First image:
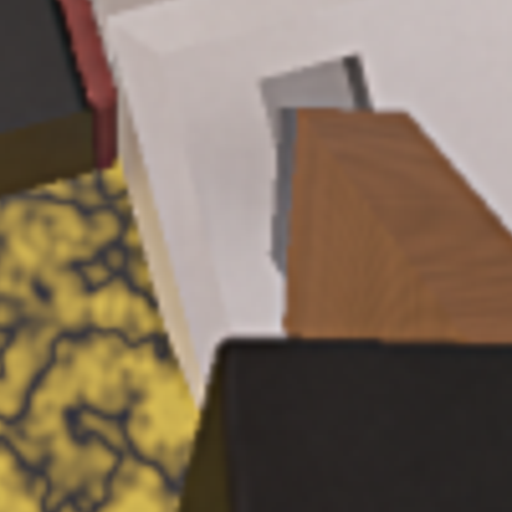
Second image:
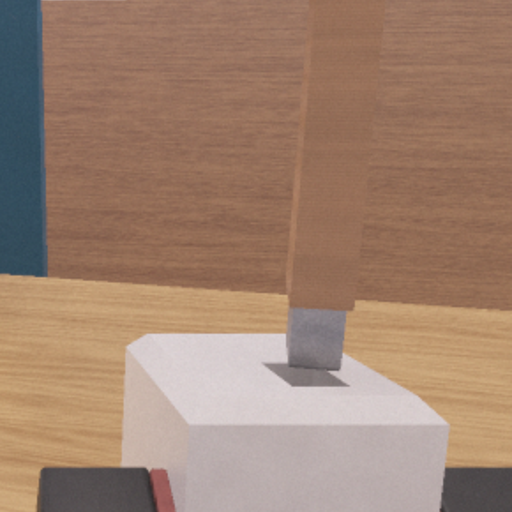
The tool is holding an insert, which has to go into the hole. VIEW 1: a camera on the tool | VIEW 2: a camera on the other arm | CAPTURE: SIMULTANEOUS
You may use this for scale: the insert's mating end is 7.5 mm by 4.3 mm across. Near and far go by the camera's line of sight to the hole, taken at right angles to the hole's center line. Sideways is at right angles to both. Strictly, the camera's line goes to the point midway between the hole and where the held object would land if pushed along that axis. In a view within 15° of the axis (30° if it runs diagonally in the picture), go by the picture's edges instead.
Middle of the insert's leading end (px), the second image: (311, 357)
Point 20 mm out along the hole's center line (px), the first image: (434, 308)
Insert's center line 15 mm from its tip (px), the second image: (327, 192)
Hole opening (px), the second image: (303, 374)
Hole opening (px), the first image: (328, 144)
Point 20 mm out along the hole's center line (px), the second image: (322, 148)
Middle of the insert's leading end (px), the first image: (317, 181)
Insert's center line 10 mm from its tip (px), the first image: (365, 251)
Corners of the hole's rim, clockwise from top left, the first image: (257, 79), (359, 52), (397, 208), (297, 234)
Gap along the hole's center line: 1.2 mm
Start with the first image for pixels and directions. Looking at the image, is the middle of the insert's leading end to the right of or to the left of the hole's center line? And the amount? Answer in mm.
0.7 mm left
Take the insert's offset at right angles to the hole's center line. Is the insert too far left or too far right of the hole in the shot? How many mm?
Left, 0.7 mm
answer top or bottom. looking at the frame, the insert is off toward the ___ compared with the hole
bottom
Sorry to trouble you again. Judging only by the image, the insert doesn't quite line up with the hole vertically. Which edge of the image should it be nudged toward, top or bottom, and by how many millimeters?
Top, 1.5 mm
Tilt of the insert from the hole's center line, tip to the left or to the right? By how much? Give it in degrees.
0.3° right
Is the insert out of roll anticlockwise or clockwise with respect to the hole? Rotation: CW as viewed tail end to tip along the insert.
Clockwise
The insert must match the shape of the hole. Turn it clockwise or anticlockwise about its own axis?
Anticlockwise
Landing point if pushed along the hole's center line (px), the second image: (310, 370)
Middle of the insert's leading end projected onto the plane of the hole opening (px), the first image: (312, 172)
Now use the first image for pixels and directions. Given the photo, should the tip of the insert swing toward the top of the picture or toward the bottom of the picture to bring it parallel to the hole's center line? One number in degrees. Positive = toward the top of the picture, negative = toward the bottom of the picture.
2.5
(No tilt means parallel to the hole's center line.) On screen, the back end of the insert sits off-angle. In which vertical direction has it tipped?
Up
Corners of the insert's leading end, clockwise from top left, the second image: (285, 345), (333, 348), (340, 372), (288, 367)
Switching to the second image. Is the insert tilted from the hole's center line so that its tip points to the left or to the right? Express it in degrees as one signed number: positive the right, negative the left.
-0.5
